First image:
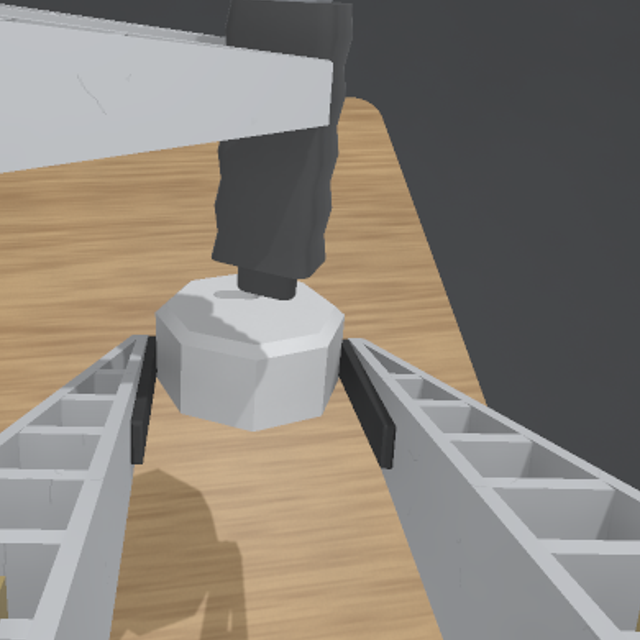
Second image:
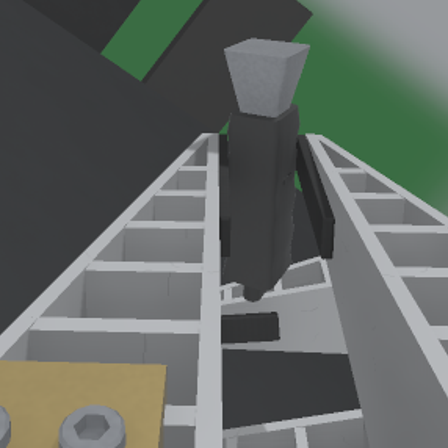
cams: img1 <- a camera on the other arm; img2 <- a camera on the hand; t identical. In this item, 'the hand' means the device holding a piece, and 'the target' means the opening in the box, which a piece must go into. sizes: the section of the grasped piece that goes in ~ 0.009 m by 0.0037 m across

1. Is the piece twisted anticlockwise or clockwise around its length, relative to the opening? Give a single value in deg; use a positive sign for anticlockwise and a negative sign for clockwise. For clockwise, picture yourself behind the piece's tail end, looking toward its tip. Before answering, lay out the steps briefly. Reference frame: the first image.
Across its tip, its midline runs from (239, 285) to (292, 298)
Matched to the opening, that would run from (237, 290) to (294, 292)
So it's rolled about 26° clockwise
So: -26
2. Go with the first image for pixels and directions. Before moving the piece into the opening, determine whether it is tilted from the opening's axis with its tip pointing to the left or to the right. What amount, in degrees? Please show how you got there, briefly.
Tip at (265, 291)
30 mm back along its center line: (284, 83)
If it were straight, that would be at (276, 83)
The difference has a component of 8.0 px to the right
At about 7.64 px/mm, that's 8.0 / 7.64 = 1.0 mm
Its tail end leans asin(1.0 / 30) = 2° that way, so its tip points to the left
So: 2 degrees left
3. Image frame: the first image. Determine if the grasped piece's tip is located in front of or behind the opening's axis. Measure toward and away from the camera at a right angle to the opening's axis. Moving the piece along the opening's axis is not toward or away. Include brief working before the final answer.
The first image: tip at (265, 291), opening at (237, 294)
The second image: tip at (256, 291), opening at (109, 351)
Let g be the gap along the axis, d the offset away from the first image's camera, and s the offset to the right in the first image
s ≈ 4.7 mm
In the first image it looks 0.6 mm out along the axis: 0.91 g + 0.41 d - 0.01 s = 0.6
In the second image it looks 31.2 mm across the axis (right is positive): -0.97 d + 0.24 s = 31.2
Solving: g = 14.7 mm, d = -31.0 mm
So: In front
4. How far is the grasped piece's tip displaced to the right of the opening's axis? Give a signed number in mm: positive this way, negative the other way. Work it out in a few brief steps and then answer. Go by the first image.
Tip at (265, 291), opening at (237, 294)
Gap along the axis ≈ 14.5 mm
Pushed straight in, it lands at (261, 377)
Its miss has a component of 27.1 px to the right
Scale that way ≈ 5.72 px/mm
Offset = 27.1 / 5.72 = 4.7 mm
So: 4.7
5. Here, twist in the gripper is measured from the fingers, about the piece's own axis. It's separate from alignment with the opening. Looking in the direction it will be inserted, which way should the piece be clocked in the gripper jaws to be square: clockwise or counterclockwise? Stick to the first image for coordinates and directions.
Counterclockwise
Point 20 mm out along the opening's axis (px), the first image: (240, 196)
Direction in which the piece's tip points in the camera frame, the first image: [-0.05, 0.93, 0.36]
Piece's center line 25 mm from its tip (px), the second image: (261, 181)
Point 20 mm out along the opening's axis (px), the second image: (107, 269)
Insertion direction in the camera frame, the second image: [-0.01, 0.97, 0.26]
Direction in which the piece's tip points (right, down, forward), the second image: [-0.02, 0.97, 0.22]
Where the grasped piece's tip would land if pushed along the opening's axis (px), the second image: (254, 350)
